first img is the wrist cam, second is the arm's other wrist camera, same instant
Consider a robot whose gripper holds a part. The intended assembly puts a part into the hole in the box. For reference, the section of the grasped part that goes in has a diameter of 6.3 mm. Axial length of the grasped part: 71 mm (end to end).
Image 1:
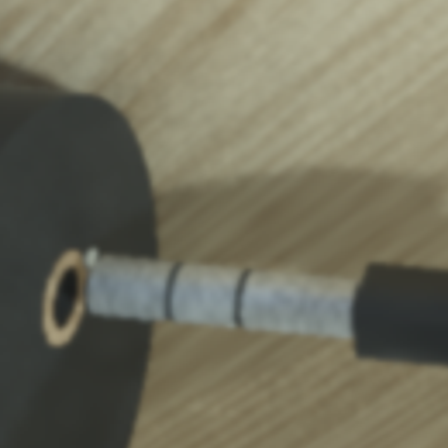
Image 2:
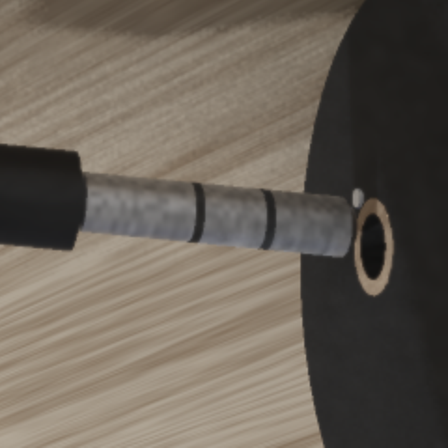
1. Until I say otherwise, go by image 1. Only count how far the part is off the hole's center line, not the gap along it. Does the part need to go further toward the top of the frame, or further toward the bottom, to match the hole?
Further toward the bottom
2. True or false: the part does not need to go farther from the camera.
True
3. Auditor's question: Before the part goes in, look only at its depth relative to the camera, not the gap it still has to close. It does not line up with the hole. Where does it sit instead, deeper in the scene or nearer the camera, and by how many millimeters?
Deeper in the scene, 1 mm
